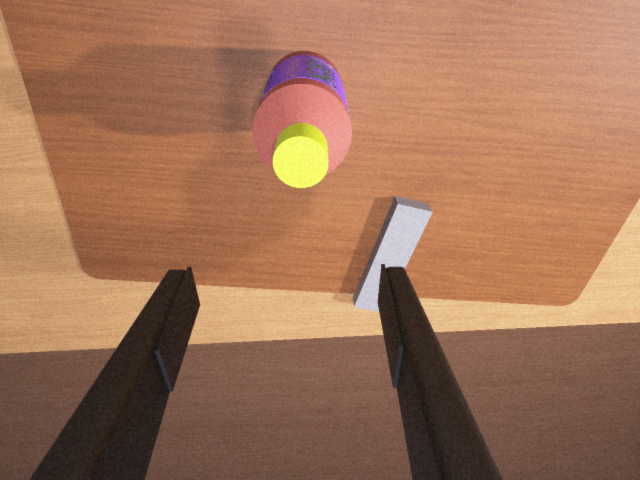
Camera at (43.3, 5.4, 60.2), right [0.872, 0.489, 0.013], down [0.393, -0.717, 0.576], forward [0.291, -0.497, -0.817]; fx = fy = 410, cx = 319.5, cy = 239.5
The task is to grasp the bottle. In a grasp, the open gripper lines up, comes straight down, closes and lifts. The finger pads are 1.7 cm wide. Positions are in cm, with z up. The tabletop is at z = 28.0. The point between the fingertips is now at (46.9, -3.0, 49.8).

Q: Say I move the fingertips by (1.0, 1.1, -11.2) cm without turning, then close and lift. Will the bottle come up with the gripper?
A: Yes
